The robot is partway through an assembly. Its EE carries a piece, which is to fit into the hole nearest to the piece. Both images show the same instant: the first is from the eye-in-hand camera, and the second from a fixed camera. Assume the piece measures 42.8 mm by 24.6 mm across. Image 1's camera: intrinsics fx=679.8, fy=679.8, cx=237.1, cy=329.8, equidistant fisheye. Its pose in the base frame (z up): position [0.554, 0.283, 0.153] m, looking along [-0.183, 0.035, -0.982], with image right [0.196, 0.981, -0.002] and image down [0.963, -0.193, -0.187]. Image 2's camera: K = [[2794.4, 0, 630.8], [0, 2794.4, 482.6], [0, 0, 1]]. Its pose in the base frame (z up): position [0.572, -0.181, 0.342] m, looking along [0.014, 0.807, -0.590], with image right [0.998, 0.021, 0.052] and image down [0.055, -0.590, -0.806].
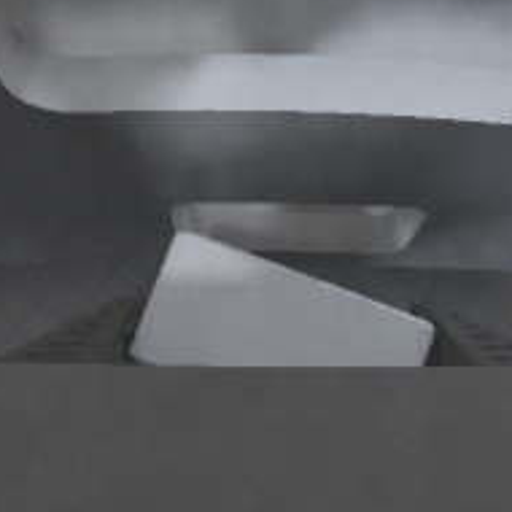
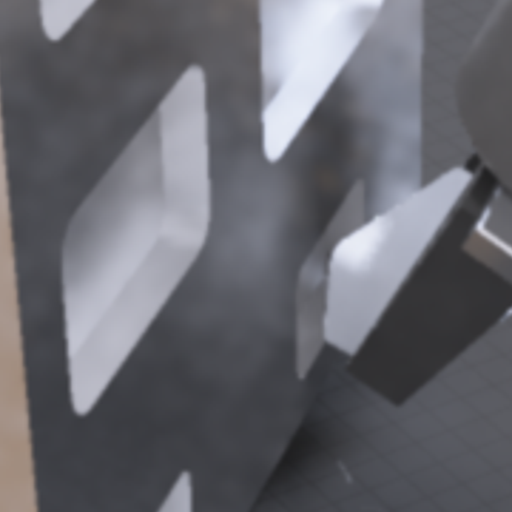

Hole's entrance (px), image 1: (296,229)
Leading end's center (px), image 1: (303,286)
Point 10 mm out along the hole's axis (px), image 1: (297,283)
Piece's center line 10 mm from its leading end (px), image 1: (282,343)
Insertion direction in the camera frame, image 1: [0.01, -0.98, 0.19]
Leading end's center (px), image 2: (391,252)
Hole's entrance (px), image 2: (331,276)
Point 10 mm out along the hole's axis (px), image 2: (378,284)
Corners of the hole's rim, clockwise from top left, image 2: (364,169), (364,275), (297,386), (295,277)
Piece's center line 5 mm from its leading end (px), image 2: (411,263)
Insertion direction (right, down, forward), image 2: [-0.97, -0.18, 0.15]
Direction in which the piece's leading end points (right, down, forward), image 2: [-0.82, -0.46, 0.35]
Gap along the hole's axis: 12.6 mm
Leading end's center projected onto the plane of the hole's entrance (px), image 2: (331,242)
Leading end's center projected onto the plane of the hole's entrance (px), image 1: (302,214)
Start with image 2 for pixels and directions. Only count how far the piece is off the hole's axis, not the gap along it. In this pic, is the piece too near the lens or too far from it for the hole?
Too near
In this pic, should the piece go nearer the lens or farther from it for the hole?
Farther
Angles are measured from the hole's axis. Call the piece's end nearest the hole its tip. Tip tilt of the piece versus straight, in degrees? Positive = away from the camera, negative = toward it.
+14°
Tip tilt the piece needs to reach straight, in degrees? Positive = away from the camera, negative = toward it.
-14°
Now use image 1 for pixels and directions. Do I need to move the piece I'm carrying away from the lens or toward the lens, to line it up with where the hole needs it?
I need to move it away from the lens.
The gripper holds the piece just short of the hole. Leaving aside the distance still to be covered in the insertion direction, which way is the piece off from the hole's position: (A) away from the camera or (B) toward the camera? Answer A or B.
B
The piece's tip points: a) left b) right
b
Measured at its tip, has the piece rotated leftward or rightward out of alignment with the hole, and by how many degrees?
Rightward, 21°
